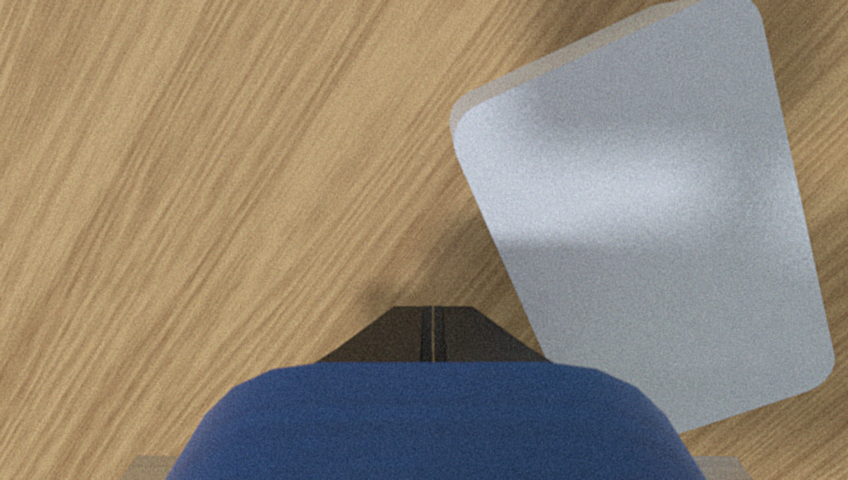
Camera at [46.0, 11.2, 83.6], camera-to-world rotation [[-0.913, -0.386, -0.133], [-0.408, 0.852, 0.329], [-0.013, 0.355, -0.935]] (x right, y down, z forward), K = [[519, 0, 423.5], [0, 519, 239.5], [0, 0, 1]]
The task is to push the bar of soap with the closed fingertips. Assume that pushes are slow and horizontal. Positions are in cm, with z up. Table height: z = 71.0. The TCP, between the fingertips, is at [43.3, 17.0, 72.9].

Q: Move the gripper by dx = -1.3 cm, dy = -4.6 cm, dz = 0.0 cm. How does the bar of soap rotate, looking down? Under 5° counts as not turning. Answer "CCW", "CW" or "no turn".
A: CW
